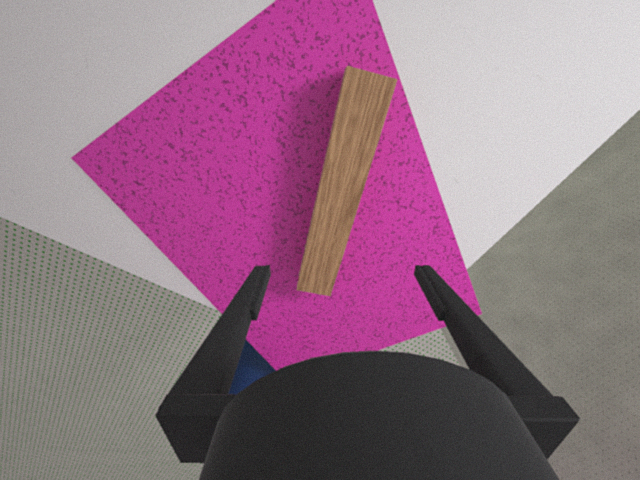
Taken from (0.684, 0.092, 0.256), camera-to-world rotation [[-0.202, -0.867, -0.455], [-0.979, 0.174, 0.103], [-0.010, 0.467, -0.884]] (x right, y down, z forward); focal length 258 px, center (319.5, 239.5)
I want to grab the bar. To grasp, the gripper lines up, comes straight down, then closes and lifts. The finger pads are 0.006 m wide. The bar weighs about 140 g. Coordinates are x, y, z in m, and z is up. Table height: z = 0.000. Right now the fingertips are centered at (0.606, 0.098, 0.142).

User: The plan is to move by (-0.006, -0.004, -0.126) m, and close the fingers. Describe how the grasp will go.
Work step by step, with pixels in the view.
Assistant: Open fingertips: (299, 199) and (378, 199)
Their height above the table: 0.017 m
Way in: clear.
The fingers overlap it by 0.011 m from their tips.
Width at the pads: 0.040 m
Once gripped, the pads press on it about 15° from head-on.
Weight: about 140 g
Center of mass: (336, 200), 0.002 m horizontally from the middle of where it's gripped
The pads can hold that.
Answer: It's held firmly, and lifts cleanly.

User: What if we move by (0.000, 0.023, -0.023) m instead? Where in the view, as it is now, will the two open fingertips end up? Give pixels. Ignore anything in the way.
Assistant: (241, 254) and (364, 254)

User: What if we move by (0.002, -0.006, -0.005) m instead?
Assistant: (282, 259) and (422, 259)

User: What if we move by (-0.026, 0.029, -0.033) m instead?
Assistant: (250, 278) and (359, 278)

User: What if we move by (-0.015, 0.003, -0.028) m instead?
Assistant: (281, 263) and (397, 263)
